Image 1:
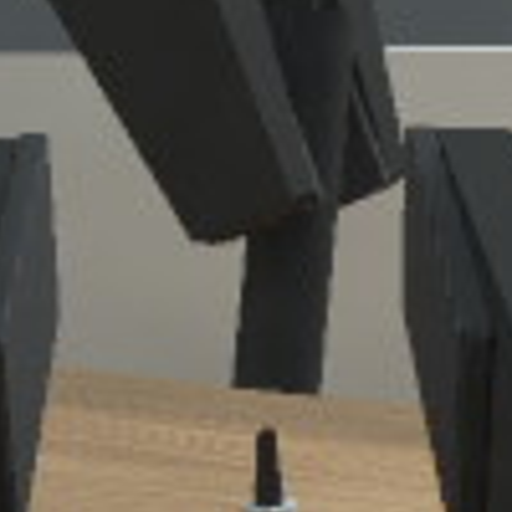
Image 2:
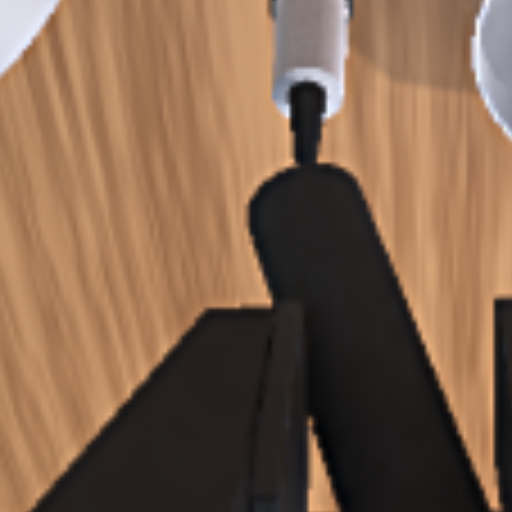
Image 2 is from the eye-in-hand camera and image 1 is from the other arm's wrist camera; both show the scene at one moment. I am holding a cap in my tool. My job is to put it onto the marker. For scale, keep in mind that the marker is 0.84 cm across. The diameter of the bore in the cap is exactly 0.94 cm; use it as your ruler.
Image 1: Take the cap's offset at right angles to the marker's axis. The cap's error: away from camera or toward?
Toward the camera.
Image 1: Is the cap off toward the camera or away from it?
toward
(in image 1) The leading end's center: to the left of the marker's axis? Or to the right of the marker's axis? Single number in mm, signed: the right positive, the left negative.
1
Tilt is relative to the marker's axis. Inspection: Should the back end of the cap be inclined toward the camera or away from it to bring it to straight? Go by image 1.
The back end should be inclined 13° toward the camera.
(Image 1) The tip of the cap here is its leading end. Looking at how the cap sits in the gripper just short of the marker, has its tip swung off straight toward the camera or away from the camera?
Its tip has swung 13° toward the camera.
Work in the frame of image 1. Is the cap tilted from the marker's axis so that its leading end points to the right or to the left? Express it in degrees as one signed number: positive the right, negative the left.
-7
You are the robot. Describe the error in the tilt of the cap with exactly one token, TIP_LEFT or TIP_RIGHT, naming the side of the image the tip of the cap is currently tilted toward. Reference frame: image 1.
TIP_LEFT
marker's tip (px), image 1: (266, 430)
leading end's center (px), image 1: (275, 392)
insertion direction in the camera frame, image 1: [0.03, 1.00, 0.09]
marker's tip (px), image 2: (305, 158)
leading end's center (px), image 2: (304, 207)
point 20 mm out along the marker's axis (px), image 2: (300, 299)
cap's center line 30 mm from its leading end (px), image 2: (384, 427)
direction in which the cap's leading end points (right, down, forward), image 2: [-0.29, -0.70, 0.66]
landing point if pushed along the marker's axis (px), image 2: (305, 170)
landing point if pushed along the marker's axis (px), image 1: (276, 432)
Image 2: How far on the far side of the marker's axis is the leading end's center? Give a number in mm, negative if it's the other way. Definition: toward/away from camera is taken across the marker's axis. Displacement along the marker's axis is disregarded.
2
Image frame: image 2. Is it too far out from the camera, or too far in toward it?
Too far out from the camera, 2 mm.
